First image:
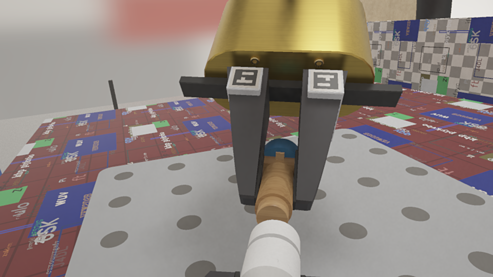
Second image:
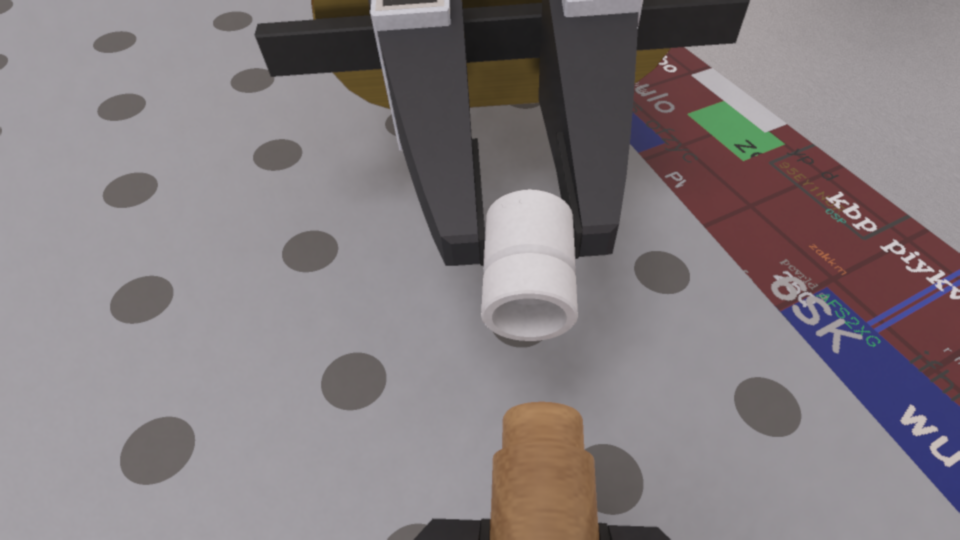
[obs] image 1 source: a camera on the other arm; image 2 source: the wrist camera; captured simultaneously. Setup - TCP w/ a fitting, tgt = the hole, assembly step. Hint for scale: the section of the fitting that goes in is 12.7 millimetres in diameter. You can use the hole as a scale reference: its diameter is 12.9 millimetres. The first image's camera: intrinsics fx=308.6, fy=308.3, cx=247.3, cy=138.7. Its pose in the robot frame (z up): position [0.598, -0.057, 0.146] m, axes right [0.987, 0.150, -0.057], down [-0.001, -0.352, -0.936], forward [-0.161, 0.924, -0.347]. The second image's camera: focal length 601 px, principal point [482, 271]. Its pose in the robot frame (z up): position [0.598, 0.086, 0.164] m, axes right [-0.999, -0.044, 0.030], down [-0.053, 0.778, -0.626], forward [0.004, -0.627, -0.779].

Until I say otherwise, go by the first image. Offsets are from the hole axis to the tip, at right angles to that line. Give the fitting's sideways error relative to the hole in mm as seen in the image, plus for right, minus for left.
-2.0 mm

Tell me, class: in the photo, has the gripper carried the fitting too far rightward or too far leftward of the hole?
It has carried it too far leftward.

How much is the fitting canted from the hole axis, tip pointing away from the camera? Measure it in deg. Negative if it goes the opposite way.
0

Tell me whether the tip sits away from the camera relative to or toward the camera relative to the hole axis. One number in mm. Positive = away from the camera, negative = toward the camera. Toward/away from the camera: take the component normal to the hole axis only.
2.4
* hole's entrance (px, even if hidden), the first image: [274, 241]
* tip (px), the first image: [271, 219]
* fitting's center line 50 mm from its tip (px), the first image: [279, 169]
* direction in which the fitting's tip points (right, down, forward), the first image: [-0.15, 0.29, -0.94]
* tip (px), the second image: [542, 416]
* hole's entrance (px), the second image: [529, 318]
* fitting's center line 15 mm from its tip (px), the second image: [543, 515]
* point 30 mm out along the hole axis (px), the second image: [529, 498]
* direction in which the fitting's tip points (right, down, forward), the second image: [0.05, -0.82, 0.58]
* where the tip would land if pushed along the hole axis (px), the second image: [541, 325]
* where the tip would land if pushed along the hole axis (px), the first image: [268, 246]

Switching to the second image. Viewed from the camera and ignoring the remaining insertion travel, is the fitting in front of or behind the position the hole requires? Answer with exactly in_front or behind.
behind

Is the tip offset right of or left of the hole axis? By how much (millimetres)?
right, 2.1 mm

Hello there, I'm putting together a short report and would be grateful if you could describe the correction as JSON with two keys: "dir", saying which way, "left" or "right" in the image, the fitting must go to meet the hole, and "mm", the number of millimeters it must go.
{"dir": "left", "mm": 2.1}
